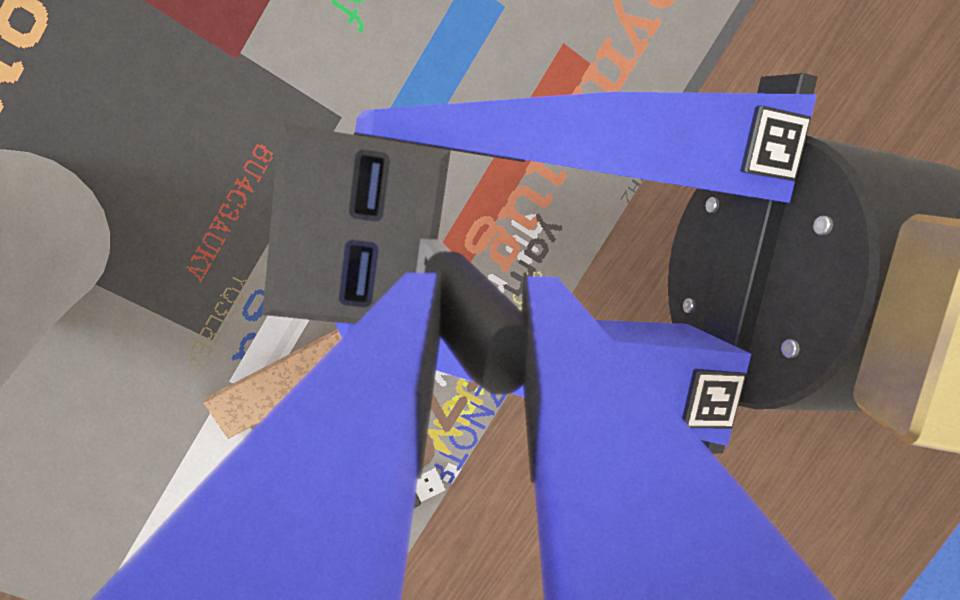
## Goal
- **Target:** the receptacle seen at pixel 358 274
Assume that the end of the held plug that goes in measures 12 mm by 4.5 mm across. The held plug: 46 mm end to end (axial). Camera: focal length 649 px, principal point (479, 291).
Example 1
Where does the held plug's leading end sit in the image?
(426, 264)
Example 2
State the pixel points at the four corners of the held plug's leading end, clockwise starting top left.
(420, 238), (439, 239), (432, 290), (413, 290)
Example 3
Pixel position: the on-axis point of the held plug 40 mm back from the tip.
(494, 344)
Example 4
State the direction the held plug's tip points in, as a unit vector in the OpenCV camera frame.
[-0.36, -0.37, 0.86]
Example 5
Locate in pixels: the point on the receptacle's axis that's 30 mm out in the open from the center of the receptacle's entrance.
(358, 308)
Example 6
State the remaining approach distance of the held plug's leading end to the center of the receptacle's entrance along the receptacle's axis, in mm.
Hard to tell from nearly end-on: probably 0 to 8 mm. A side view would help.
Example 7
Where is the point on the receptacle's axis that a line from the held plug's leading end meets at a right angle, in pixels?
(358, 275)
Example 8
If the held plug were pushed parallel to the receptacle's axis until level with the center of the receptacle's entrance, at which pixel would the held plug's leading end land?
(426, 263)
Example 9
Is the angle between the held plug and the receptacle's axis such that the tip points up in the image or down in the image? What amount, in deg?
up, 9.2 deg
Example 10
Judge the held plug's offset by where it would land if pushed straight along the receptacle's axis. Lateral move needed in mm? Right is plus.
-14.9 mm
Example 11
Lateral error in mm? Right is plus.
14.9 mm
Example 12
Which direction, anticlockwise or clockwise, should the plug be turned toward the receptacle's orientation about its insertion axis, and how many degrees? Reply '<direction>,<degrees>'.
clockwise,2.1
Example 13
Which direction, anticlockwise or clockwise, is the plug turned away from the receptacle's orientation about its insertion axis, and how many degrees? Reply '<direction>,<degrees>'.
anticlockwise,2.1
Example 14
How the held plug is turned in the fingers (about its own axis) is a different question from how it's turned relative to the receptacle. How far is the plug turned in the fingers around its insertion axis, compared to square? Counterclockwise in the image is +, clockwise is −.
-8.1°
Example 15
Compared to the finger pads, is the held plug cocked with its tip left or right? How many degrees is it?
left, 21.7 deg
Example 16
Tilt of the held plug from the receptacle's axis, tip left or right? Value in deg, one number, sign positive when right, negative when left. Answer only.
-10.9
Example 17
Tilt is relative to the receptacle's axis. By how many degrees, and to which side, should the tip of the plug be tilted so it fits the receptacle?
10.9° to the right
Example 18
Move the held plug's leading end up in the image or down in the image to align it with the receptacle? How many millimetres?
down, 1.8 mm
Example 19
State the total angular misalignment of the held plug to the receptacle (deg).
14.3 deg
